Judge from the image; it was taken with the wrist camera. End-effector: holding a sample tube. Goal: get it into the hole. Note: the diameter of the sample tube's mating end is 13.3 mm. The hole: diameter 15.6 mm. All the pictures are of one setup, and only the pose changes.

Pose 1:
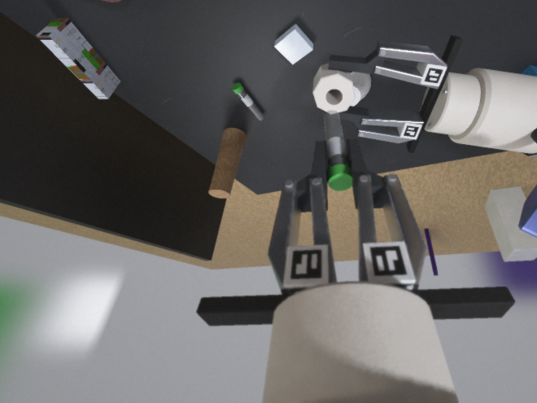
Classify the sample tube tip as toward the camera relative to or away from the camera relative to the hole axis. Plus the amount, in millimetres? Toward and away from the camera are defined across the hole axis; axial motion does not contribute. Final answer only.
Away, 5.4 mm

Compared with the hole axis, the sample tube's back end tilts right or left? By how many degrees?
Right, 2.4°

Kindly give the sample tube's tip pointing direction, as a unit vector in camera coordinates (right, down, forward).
[-0.05, -0.67, 0.74]

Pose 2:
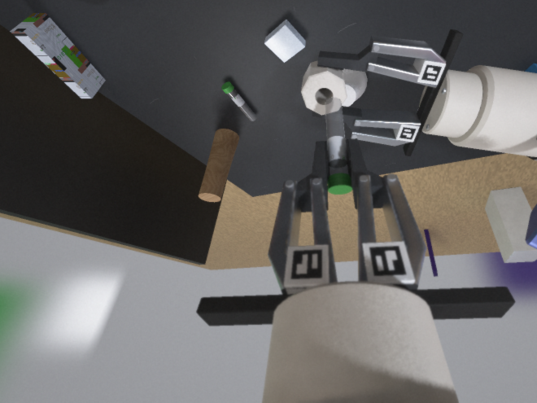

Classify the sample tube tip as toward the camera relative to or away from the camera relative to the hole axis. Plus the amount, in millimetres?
Toward, 0.4 mm

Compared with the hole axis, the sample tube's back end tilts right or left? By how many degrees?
Right, 0.9°

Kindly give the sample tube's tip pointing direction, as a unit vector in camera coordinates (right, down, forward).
[-0.04, -0.87, 0.50]

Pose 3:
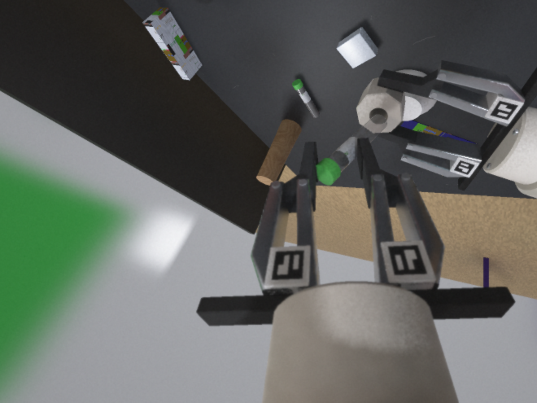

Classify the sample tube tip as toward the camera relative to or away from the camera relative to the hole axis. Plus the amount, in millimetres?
Toward, 0.5 mm

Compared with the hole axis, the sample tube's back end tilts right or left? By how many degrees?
Left, 19.7°

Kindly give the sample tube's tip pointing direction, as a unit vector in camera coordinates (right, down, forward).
[0.62, -0.54, 0.57]

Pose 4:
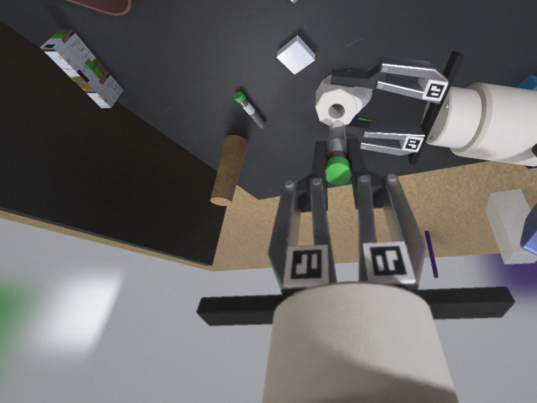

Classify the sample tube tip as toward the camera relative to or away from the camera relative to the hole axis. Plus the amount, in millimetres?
Away, 4.8 mm

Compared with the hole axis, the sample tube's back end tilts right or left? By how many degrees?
Left, 1.8°

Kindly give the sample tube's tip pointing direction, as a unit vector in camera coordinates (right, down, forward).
[0.05, -0.49, 0.87]

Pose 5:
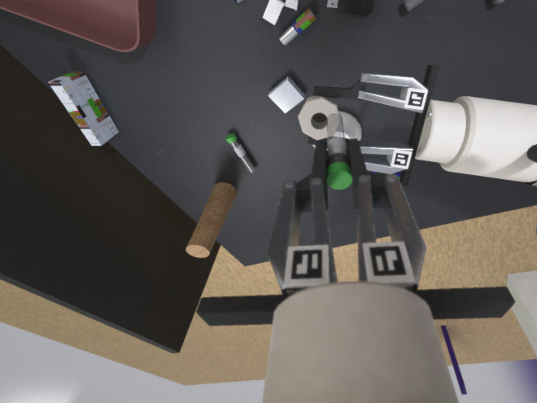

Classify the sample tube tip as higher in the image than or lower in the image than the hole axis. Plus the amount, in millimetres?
Higher, 4.0 mm

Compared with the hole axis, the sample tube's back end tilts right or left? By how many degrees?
Right, 0.2°

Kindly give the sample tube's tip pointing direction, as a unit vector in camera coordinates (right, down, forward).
[0.00, -0.62, 0.78]

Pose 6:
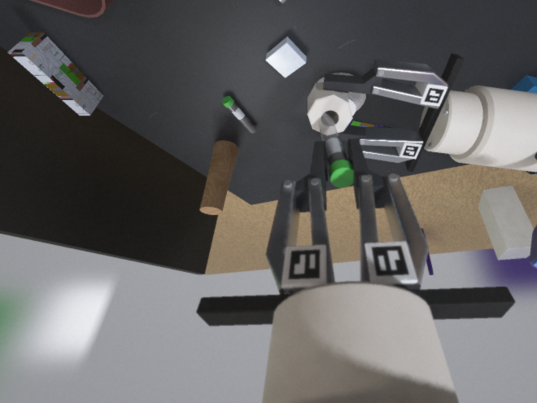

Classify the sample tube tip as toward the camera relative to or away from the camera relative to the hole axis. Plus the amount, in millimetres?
Away, 2.2 mm

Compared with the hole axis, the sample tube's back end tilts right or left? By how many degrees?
Right, 5.9°

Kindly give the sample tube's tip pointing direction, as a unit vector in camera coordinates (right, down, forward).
[-0.12, -0.56, 0.82]

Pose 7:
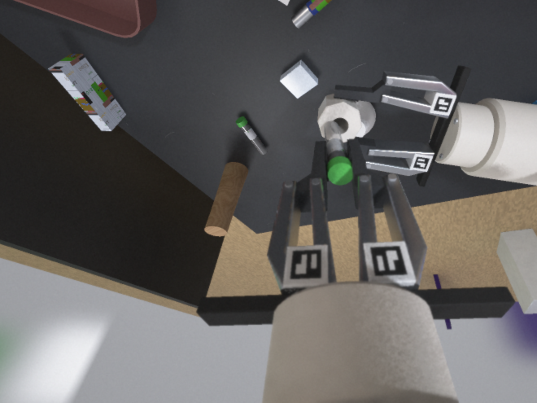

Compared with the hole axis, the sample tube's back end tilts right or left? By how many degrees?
Right, 3.4°

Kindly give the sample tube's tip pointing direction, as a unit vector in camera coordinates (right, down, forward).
[-0.04, -0.48, 0.88]

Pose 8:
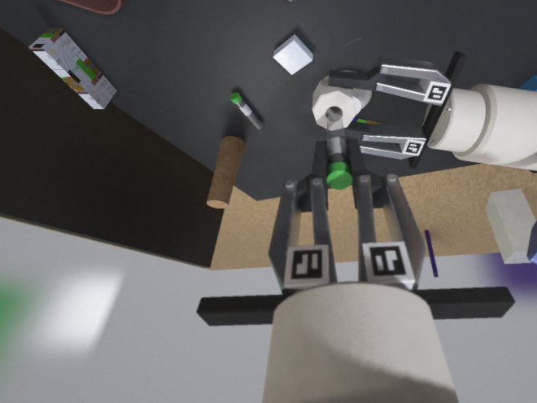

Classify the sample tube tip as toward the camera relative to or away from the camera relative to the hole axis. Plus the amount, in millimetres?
0.0 mm

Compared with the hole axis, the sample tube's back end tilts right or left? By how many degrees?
0.0°

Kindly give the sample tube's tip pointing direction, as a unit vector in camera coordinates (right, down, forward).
[0.00, -0.62, 0.78]
